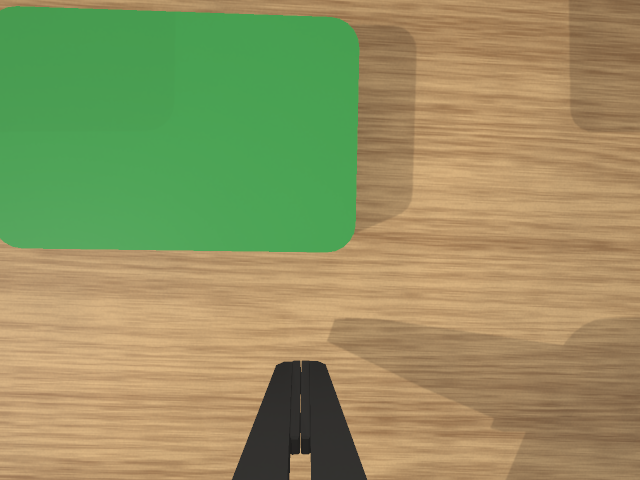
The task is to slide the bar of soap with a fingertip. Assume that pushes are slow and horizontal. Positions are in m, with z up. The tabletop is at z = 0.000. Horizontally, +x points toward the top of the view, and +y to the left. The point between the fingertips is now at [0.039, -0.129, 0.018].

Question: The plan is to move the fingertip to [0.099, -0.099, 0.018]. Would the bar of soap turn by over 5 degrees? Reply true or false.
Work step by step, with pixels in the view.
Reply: The push goes from [301, 368] to [185, 146].
In the view, it goes mostly up.
The center of mass is at [192, 143]. Projected to the push's height, it's at [186, 139].
The push's line passes through the center of mass.
Pushing up, through the center of mass, slides it with almost no turn.
Answer: false

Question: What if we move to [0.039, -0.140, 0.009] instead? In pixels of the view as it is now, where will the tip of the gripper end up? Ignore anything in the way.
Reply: [337, 355]
